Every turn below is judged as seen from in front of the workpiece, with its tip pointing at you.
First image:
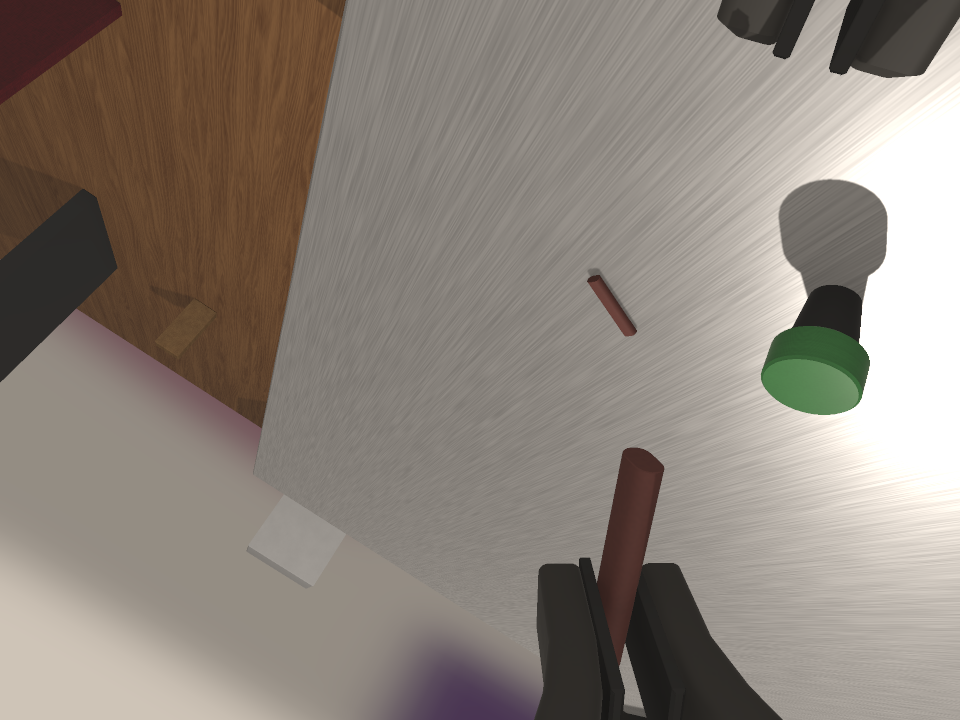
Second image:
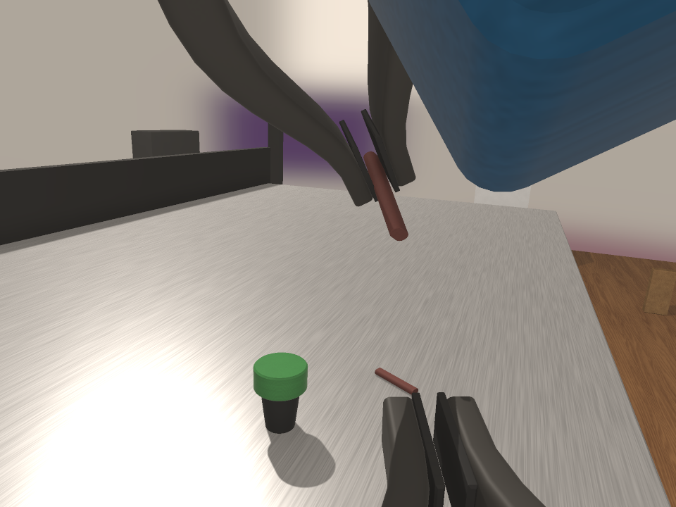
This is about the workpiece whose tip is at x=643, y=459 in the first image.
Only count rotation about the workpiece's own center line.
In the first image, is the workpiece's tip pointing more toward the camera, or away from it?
toward
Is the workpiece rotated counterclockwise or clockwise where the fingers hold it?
counterclockwise
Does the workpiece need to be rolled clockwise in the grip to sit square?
yes
